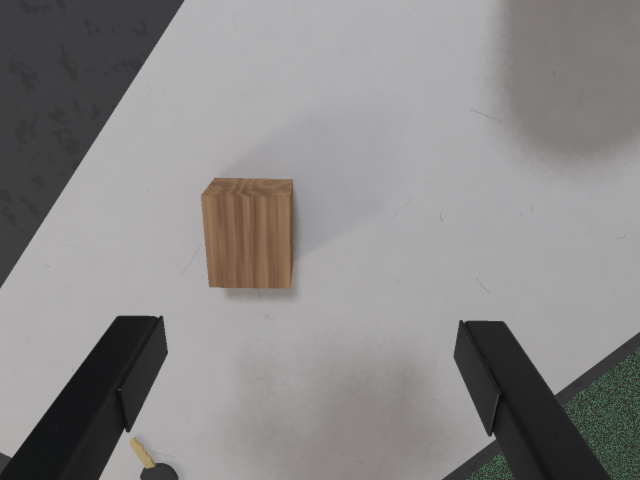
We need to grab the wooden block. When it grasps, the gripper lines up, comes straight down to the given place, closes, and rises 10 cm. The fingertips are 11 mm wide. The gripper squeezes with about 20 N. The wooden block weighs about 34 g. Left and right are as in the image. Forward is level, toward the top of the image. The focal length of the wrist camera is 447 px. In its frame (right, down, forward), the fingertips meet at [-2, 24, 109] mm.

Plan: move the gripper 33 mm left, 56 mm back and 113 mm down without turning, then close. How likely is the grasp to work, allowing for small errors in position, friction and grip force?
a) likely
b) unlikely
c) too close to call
b

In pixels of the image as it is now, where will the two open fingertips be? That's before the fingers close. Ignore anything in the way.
[185, 295] and [320, 297]
